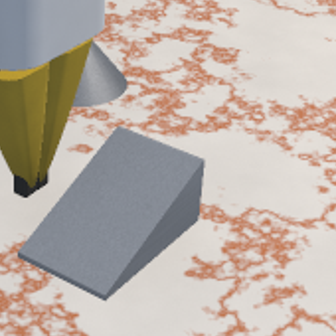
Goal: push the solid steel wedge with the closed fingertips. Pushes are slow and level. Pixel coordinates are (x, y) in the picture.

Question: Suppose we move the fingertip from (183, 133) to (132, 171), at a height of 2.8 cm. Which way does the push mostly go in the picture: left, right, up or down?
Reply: left

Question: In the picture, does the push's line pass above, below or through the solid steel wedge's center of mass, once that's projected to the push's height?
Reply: Through it

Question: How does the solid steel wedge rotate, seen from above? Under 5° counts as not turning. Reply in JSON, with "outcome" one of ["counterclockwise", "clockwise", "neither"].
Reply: {"outcome": "neither"}
